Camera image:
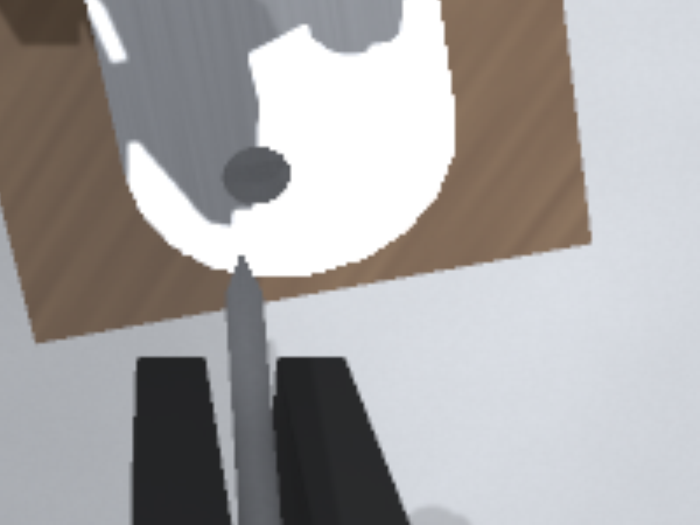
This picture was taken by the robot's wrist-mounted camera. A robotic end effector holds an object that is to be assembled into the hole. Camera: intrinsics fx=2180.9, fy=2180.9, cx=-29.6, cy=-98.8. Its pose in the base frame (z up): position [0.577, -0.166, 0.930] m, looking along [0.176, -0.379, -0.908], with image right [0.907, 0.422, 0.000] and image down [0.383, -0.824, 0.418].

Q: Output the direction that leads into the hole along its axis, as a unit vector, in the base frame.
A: [0.00, 0.00, -1.00]
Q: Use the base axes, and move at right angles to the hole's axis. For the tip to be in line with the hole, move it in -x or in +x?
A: -x
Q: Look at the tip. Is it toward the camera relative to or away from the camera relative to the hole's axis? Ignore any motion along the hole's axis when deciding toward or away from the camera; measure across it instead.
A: away
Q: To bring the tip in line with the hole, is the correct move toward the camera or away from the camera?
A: toward
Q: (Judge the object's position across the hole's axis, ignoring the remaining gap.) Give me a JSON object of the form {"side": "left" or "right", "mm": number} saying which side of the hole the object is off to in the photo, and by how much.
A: {"side": "left", "mm": 2.8}
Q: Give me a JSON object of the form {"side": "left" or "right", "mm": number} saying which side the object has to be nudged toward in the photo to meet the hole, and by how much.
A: {"side": "right", "mm": 2.8}
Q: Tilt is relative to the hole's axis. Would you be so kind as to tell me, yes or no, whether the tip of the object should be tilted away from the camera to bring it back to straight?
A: Yes
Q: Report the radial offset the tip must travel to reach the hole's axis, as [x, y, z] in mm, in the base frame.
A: [-1.6, 6.5, 0.0]
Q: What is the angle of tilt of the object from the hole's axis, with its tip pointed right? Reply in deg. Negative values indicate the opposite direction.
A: 5
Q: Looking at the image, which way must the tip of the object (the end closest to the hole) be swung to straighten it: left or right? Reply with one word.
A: left
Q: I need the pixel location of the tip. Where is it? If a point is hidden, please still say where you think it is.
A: (241, 256)
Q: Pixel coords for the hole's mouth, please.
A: (257, 175)
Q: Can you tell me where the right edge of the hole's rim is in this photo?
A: (291, 169)
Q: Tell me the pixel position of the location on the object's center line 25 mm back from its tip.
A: (257, 486)
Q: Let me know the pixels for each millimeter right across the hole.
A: 11.7
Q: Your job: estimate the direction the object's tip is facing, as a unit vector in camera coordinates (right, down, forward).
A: [0.05, -0.58, 0.82]
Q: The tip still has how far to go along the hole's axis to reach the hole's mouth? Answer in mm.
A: 2.6 mm
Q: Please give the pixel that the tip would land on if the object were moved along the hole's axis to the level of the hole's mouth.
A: (238, 239)
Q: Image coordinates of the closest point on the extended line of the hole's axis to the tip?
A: (260, 192)
